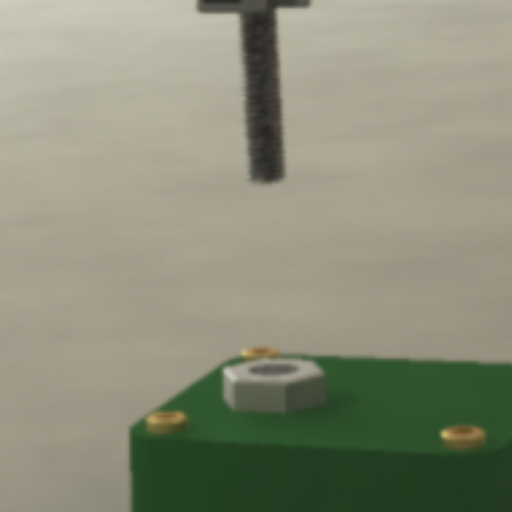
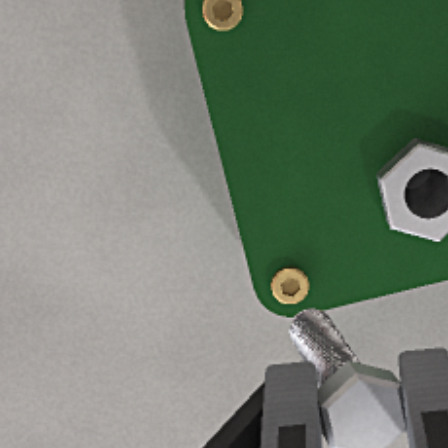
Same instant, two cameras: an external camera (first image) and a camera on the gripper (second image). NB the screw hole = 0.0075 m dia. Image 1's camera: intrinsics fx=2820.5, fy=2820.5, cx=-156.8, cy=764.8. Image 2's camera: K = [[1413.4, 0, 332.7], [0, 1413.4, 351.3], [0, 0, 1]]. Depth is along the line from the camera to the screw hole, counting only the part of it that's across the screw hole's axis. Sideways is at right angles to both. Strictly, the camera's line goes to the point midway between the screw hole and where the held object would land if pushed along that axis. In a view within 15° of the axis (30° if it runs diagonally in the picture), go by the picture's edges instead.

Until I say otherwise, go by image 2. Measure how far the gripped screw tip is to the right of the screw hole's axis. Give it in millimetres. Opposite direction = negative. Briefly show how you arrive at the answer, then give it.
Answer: Tip at (310, 328), screw hole at (429, 193)
Gap along the axis ≈ 23.2 mm
Pushed straight in, it lands at (296, 280)
Its miss has a component of 157.1 px to the left
Scale that way ≈ 6.75 px/mm
Offset = 157.1 / 6.75 = 23.3 mm
Final answer: -23.3
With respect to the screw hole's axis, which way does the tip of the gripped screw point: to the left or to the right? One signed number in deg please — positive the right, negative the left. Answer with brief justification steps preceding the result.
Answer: Tip at (310, 328)
30 mm back along its center line: (359, 406)
If it were straight, that would be at (333, 410)
The difference has a component of 24.5 px to the right
At about 8.76 px/mm, that's 24.5 / 8.76 = 2.8 mm
Its back end leans asin(2.8 / 30) = 5° that way, so its tip points to the left
Final answer: -5
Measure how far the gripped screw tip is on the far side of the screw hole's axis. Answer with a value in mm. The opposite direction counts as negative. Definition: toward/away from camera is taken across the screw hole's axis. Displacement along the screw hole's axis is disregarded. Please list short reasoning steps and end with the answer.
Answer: Image 2: tip at (310, 328), screw hole at (429, 193)
Image 1: tip at (266, 179), screw hole at (273, 369)
Let g be the gap along the axis, d the offset away from image 2's camera, and s the offset to the right in image 2
s ≈ -23.3 mm
In image 2 it looks 4.7 mm out along the axis: 0.28 g + 0.94 d + 0.19 s = 4.7
In image 1 it looks 28.0 mm out along the axis: 0.97 g + 0.02 d - 0.23 s = 28.0
Solving: g = 23.3 mm, d = 2.8 mm
Final answer: 2.8
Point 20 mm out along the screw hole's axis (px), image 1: (272, 230)
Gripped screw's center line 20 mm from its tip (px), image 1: (258, 44)
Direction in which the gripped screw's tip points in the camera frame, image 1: [0.12, 0.90, 0.43]
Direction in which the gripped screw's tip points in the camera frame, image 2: [-0.20, -0.31, 0.93]
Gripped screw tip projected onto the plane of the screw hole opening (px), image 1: (268, 334)
